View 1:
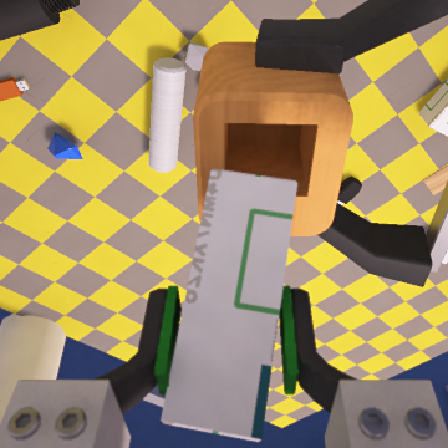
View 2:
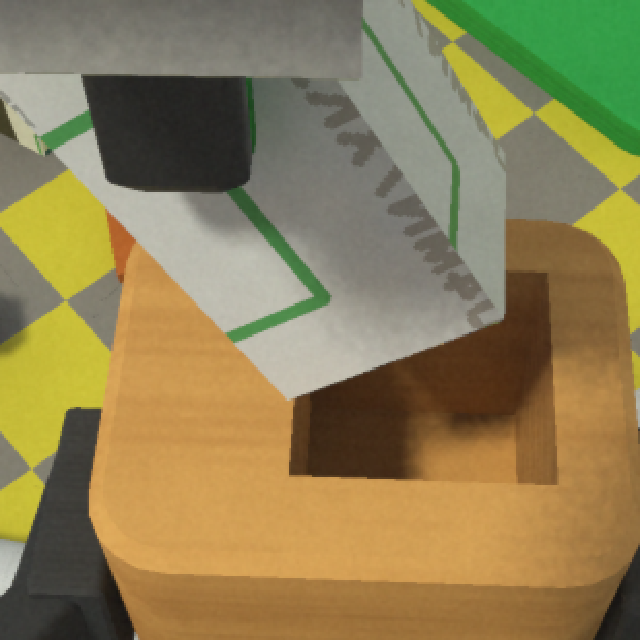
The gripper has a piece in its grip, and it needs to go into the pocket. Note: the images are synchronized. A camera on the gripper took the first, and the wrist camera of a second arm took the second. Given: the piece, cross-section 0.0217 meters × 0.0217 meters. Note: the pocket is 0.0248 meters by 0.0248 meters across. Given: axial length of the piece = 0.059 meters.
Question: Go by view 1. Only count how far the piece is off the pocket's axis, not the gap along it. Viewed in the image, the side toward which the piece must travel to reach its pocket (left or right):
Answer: Right

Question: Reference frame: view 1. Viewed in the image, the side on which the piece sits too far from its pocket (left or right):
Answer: Left

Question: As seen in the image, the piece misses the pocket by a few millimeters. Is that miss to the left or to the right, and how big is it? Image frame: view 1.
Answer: To the left, 4 mm

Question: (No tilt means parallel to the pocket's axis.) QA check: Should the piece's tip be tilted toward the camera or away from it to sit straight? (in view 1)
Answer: The tip should be tilted 33° away from the camera.

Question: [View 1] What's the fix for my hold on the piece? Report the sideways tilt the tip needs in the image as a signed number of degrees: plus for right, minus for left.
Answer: -11°

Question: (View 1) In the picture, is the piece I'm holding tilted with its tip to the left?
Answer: No

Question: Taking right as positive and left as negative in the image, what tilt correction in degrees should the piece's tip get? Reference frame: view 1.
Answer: -11°

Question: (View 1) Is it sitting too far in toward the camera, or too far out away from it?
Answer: Too far out away from it

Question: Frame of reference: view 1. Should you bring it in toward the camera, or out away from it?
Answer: In toward the camera
